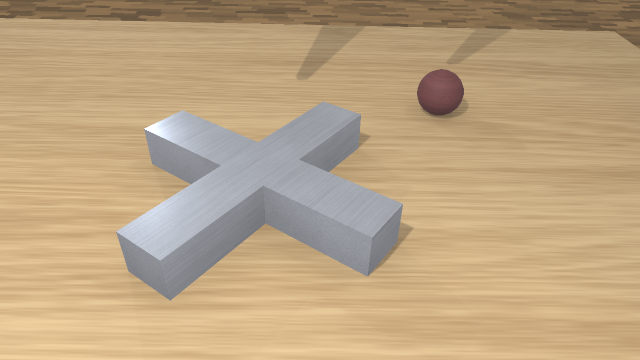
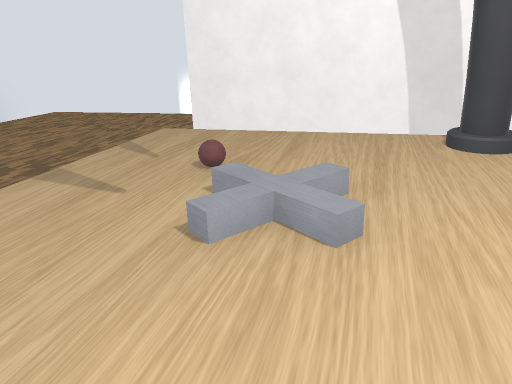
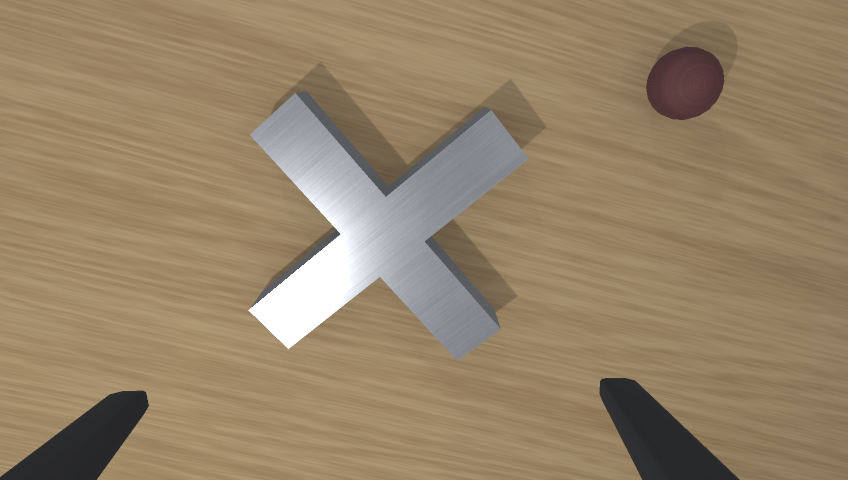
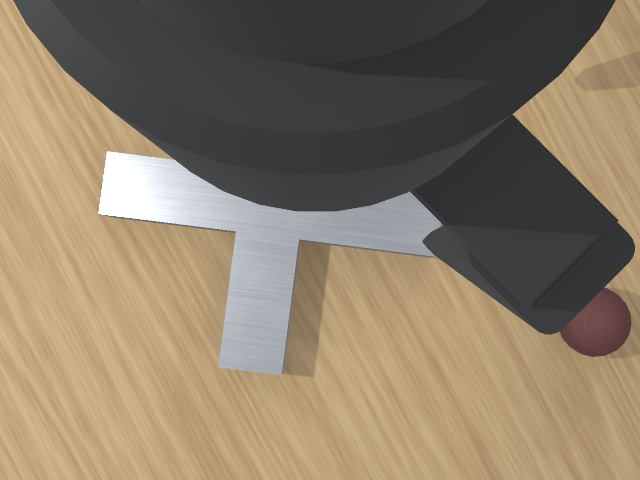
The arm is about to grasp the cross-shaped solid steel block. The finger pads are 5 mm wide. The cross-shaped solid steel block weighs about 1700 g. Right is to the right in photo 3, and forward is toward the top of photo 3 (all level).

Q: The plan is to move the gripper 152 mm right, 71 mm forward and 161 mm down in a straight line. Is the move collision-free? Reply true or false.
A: true
